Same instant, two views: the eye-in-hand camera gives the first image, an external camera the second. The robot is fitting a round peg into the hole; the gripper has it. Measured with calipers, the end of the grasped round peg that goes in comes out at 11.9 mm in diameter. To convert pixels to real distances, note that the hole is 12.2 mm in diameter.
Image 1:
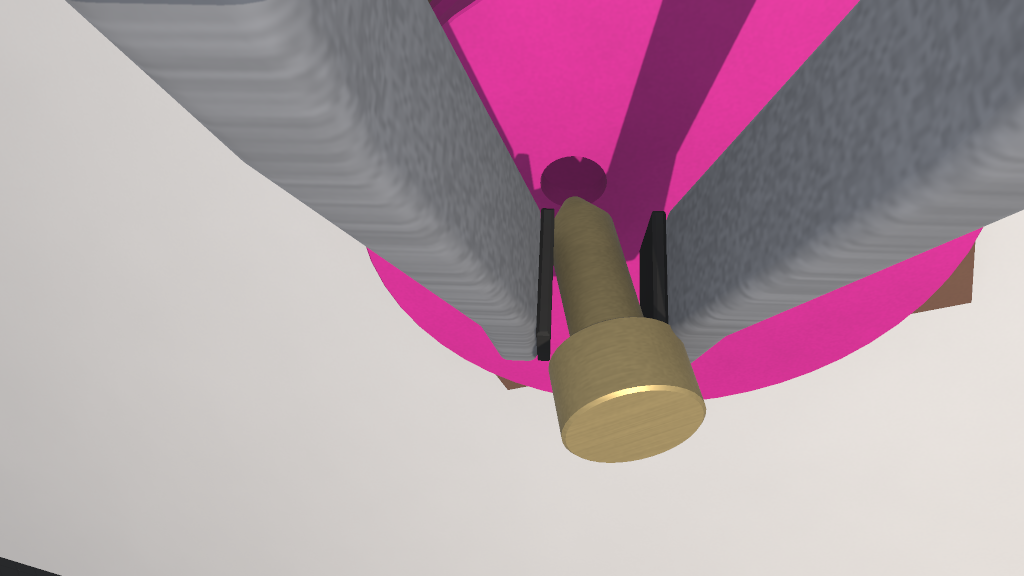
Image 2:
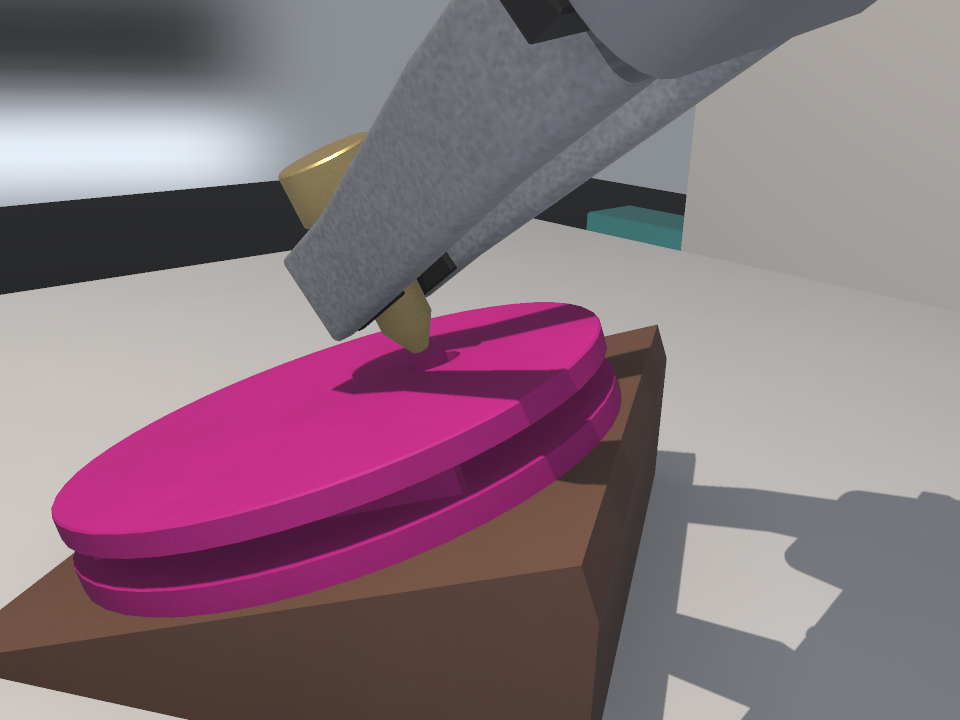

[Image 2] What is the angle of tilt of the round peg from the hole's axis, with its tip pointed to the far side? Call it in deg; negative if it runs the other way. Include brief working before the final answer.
If it were straight, the round peg would be seen about 78° from end-on
It's seen about 71° from end-on
Its rear end leans 78 - 71 = 7° to the near side, so its tip points to the far side
=> 7

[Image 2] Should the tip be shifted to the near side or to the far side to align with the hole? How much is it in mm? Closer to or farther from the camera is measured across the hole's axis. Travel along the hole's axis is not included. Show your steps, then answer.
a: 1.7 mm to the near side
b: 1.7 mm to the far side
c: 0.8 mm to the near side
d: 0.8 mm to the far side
Image 2: tip at [420, 348], hole at [433, 361]
Image 1: tip at [573, 204], hole at [573, 182]
Let g be the gap along the axis, d the offset away from image 2's camera, and s the offset to the right in image 2
s ≈ -1.8 mm
In image 2 it looks 3.6 mm out along the axis: 0.98 g + 0.22 d = 3.6
In image 1 it looks 0.0 mm across the axis (right is positive): -0.73 d - 0.69 s = 0.0
Solving: g = 3.3 mm, d = 1.7 mm
=> a

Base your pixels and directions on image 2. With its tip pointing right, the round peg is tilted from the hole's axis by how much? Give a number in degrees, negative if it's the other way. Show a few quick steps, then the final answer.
Tip at [420, 348]
30 mm back along its center line: [359, 226]
If it were straight, that would be at [376, 217]
The difference has a component of 19.3 px left
At about 4.76 px/mm, that's 19.3 / 4.76 = 4.1 mm
Its rear end leans asin(4.1 / 30) = 8° that way, so its tip points right
=> 8
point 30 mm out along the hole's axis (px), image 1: [571, 308]
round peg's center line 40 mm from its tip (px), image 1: [623, 388]
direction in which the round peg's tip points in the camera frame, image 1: [-0.12, -0.75, 0.65]
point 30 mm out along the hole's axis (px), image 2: [390, 230]
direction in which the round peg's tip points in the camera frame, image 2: [0.40, 0.84, 0.36]
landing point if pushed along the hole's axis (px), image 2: [425, 362]
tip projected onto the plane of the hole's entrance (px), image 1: [573, 192]
